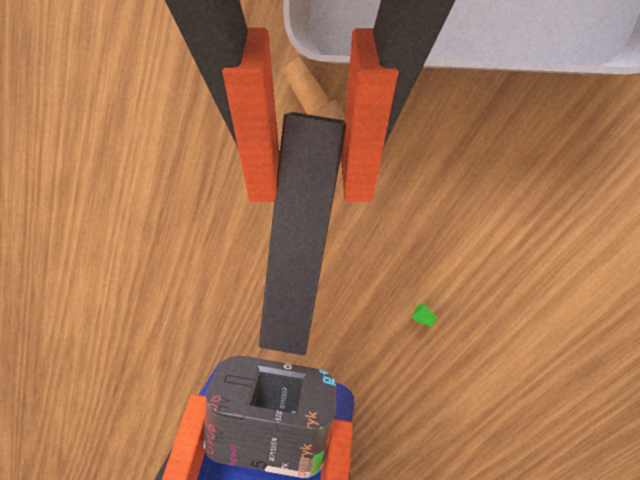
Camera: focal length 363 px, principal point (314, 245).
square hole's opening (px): (278, 388)
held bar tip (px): (285, 336)
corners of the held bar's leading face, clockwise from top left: (267, 319), (310, 326), (305, 356), (257, 347)
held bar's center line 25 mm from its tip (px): (295, 268)
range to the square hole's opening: 13.2 cm
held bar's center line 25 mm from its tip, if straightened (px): (295, 268)
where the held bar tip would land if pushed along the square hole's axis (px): (279, 381)
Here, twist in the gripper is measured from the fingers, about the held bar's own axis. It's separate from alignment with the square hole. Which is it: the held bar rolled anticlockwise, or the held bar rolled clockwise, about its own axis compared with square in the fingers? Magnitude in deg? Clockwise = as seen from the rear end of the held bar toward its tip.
5 degrees clockwise
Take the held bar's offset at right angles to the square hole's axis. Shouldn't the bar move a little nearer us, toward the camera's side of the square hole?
Yes
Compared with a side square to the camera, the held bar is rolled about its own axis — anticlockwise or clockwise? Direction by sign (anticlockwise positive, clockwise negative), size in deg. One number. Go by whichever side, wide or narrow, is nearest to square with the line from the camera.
-4
